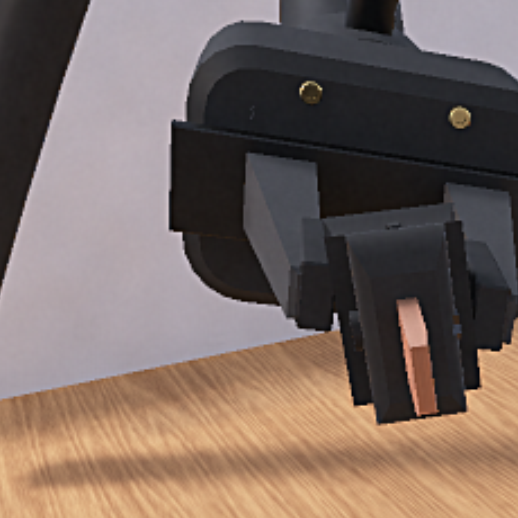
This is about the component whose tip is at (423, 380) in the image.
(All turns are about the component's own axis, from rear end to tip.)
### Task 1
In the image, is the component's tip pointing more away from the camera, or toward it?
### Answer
toward
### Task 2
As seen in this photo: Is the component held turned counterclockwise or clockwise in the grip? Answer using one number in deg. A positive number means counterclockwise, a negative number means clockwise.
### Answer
+15
